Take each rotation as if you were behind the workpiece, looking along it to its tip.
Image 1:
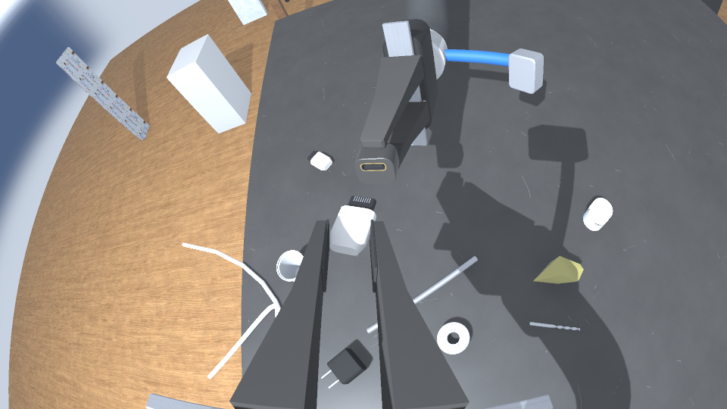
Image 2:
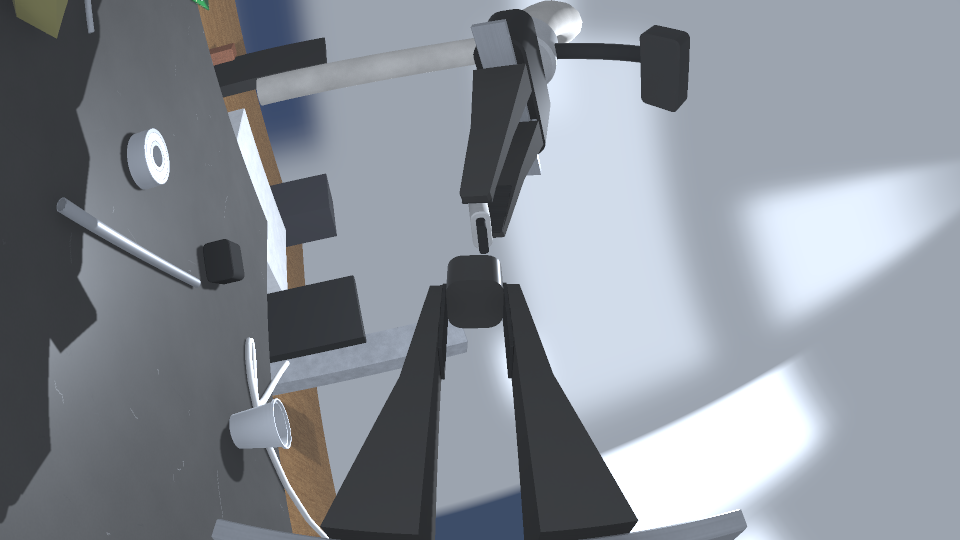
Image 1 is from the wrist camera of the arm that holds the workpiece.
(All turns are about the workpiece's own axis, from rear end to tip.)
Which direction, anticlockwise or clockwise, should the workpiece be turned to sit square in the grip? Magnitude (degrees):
clockwise, 11°
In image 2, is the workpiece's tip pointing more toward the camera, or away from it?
toward
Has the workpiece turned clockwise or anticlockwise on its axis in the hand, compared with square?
anticlockwise
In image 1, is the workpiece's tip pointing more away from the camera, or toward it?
away
